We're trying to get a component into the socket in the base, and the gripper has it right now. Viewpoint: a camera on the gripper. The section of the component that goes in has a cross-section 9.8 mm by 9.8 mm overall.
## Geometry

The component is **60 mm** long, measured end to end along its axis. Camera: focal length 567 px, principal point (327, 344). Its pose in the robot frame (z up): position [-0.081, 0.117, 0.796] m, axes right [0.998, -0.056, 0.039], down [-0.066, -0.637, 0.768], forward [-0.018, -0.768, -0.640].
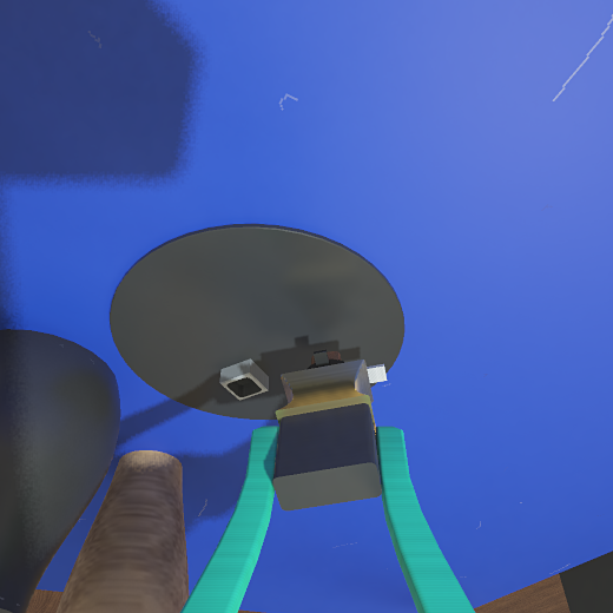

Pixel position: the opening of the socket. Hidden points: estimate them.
(244, 387)
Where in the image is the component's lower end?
(327, 364)
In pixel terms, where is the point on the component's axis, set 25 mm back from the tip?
(327, 406)
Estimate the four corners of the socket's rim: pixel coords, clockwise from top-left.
(224, 384), (248, 376), (263, 390), (240, 398)
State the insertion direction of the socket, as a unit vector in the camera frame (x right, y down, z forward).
[-0.04, -0.77, 0.64]
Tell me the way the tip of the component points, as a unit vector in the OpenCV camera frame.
[0.00, -0.48, 0.88]
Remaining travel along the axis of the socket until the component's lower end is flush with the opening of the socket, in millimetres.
2.3 mm
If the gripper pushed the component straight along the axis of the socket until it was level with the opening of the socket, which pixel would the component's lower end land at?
(327, 359)
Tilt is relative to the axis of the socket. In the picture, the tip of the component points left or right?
right
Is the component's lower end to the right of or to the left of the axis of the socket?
Right
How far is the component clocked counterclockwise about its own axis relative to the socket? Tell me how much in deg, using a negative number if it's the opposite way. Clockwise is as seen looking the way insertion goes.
-15
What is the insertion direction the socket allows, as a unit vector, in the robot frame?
[0.00, 0.00, -1.00]
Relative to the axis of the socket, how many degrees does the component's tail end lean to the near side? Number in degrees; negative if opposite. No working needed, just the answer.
22
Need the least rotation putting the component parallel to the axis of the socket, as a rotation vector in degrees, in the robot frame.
[22, 1, 0]
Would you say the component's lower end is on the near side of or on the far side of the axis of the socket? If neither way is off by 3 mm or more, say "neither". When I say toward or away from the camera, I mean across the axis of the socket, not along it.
Near side
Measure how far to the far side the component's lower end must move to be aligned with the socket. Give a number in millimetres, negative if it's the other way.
17.1
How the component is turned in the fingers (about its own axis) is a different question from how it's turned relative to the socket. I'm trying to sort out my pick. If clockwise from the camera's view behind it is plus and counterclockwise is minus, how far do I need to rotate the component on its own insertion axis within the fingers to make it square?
12°
